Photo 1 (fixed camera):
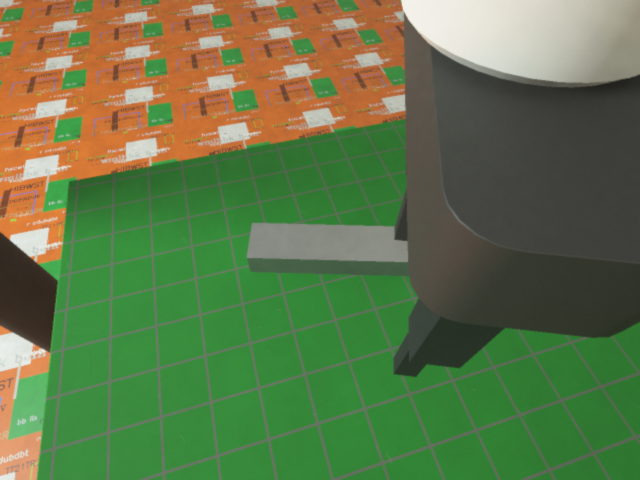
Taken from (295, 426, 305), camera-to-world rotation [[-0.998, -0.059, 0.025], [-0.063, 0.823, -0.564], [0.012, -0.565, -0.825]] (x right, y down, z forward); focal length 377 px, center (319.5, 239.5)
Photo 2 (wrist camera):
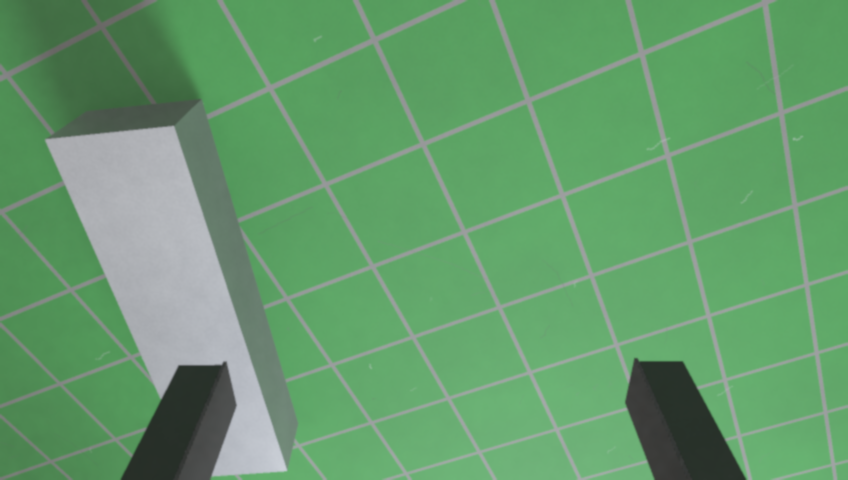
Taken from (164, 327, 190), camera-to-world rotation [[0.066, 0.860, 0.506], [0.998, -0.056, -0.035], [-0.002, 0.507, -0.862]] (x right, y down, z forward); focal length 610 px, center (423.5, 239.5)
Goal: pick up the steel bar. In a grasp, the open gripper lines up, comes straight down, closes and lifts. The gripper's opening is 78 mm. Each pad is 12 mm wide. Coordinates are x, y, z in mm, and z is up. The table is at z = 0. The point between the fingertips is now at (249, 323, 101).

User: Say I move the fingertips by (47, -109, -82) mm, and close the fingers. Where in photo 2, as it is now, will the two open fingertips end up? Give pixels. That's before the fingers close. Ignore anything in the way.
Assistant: (23, 332) and (240, 330)

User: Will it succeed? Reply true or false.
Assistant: false
